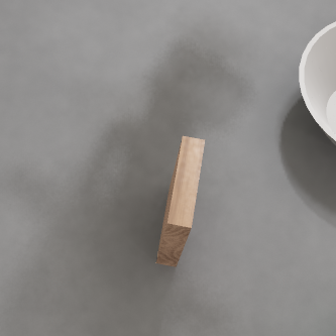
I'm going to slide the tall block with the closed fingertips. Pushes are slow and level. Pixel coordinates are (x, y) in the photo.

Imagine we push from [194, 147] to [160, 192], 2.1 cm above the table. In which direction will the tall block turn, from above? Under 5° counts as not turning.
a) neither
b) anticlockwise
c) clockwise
b
